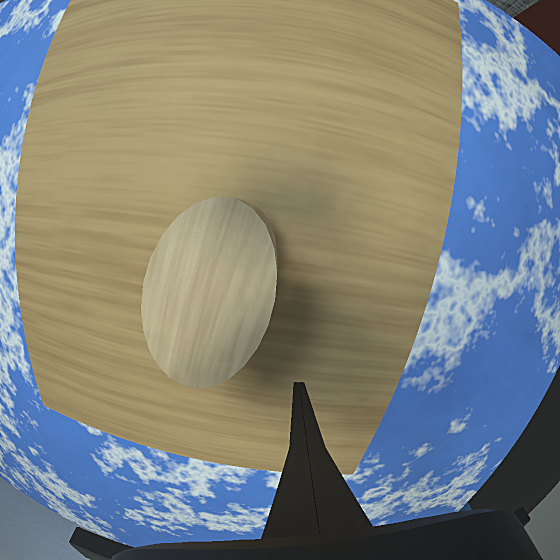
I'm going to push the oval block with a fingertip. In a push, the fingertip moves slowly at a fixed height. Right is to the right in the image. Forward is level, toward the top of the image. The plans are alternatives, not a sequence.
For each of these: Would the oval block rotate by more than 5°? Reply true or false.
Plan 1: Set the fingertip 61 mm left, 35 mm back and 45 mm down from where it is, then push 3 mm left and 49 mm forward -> true
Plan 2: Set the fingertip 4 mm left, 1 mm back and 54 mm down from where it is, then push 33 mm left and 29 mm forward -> false
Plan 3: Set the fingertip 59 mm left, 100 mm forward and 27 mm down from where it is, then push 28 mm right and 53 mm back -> true
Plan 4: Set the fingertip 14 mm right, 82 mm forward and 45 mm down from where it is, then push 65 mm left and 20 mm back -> true
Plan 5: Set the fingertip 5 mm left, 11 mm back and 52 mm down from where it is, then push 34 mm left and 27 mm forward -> true
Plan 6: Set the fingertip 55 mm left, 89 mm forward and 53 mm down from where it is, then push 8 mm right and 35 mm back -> false
